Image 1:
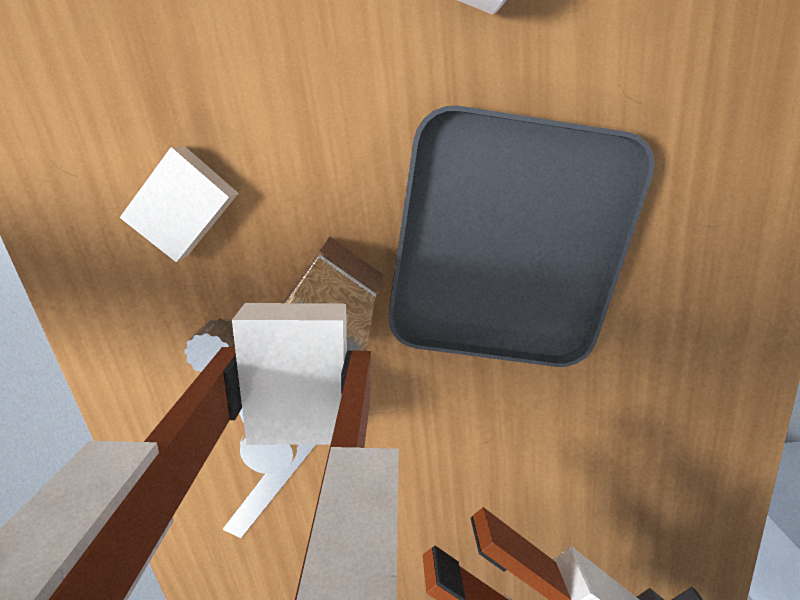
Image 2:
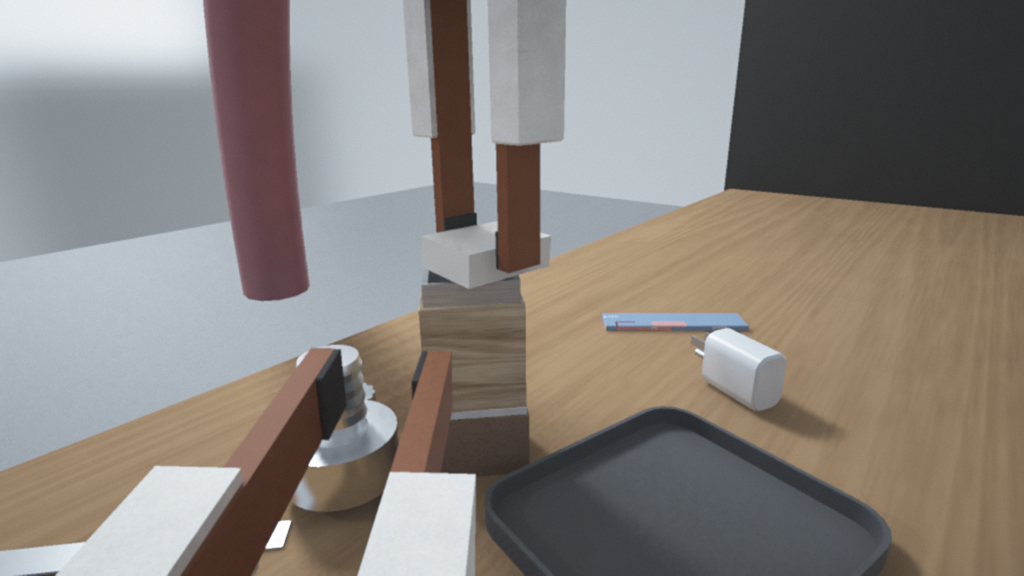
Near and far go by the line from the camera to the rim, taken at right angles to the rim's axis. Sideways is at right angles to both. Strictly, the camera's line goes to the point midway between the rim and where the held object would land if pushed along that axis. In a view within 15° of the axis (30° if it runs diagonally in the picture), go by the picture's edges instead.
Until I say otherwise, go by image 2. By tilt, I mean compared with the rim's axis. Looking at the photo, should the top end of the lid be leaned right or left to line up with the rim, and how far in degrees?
Left, 2.3°

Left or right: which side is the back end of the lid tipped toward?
Right

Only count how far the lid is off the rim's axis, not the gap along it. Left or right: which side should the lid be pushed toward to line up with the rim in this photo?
left

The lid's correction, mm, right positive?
-8.4 mm

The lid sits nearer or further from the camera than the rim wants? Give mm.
Further, 1.6 mm.

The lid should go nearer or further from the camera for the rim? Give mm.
Nearer, 1.6 mm.

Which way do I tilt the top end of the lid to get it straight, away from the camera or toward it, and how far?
Away from the camera, 1.9 degrees

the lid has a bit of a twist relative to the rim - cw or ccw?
ccw

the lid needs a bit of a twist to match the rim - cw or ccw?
cw
